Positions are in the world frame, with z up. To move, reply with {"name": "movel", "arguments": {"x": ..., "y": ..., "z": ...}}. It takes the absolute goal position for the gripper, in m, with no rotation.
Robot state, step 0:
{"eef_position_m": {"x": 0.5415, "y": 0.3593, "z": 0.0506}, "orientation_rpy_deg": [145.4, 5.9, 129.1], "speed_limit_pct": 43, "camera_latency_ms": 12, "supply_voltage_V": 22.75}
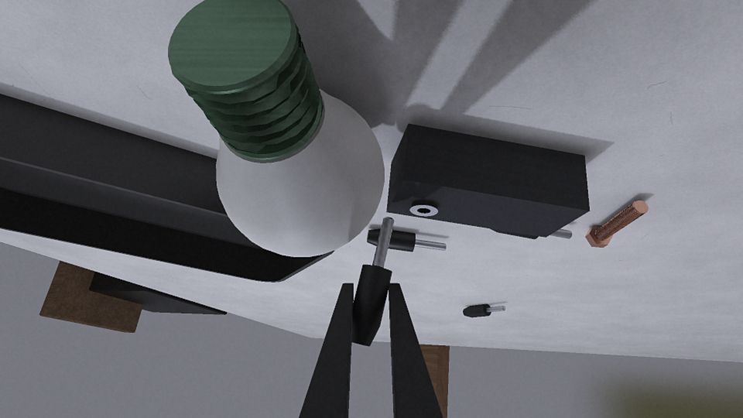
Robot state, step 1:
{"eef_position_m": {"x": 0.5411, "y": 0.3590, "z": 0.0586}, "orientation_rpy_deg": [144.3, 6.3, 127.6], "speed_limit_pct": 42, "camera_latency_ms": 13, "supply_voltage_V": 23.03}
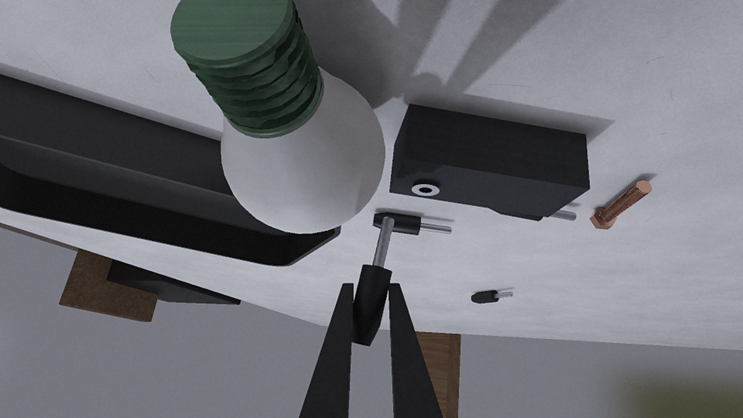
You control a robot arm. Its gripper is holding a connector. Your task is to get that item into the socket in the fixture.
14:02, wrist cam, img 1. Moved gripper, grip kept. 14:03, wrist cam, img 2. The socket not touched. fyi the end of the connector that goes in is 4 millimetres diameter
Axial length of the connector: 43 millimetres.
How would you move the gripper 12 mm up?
{"name": "movel", "arguments": {"x": 0.5411, "y": 0.3590, "z": 0.0706}}

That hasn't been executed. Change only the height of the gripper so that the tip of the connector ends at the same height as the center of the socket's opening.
{"name": "movel", "arguments": {"x": 0.5411, "y": 0.3590, "z": 0.0470}}
